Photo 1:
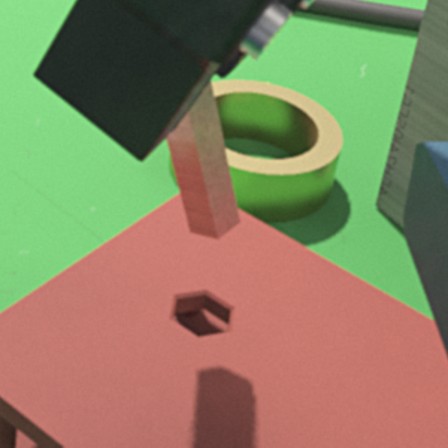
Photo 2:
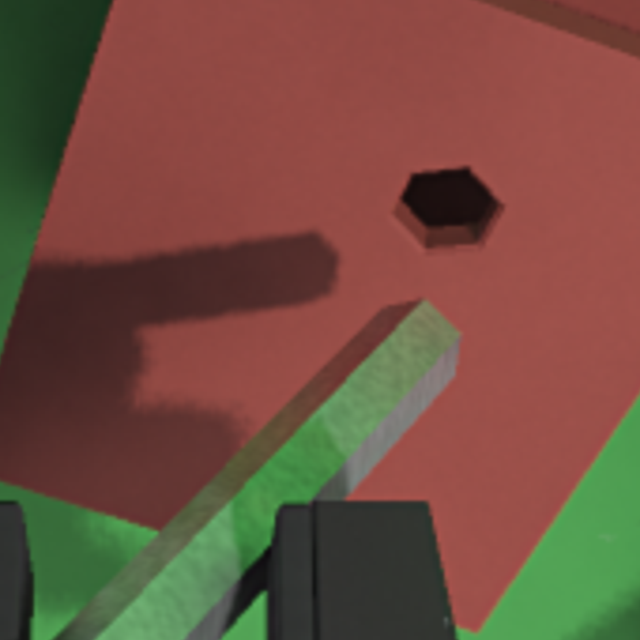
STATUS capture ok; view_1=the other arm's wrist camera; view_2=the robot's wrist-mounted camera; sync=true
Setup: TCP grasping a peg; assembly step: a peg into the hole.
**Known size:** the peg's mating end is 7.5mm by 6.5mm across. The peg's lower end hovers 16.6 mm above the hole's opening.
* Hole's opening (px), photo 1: [202, 312]
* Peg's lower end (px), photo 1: [212, 217]
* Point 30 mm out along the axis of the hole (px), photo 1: [235, 127]
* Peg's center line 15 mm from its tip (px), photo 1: [196, 144]
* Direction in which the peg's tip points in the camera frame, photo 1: [0.23, 0.70, 0.68]
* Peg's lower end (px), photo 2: [420, 339]
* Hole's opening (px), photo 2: [445, 212]
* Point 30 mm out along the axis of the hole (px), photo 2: [420, 471]
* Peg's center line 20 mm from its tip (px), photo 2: [296, 471]
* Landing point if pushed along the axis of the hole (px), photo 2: [434, 204]
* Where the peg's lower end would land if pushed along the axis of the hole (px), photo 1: [195, 315]
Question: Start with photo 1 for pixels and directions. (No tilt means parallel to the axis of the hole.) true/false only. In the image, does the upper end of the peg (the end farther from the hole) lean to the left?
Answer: true
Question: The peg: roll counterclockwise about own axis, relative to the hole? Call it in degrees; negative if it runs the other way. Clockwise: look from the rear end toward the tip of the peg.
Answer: +17
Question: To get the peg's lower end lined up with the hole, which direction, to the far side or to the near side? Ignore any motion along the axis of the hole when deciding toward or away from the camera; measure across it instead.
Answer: Far side
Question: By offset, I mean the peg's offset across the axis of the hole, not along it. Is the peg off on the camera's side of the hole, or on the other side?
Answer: the camera's side
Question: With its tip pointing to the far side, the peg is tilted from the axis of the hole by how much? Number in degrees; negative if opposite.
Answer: +20
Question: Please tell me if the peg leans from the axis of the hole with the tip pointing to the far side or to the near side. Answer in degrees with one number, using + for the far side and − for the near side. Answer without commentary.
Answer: +20
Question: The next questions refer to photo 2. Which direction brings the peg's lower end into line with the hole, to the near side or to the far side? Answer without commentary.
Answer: Far side
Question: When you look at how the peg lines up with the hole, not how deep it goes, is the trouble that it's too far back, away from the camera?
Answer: No
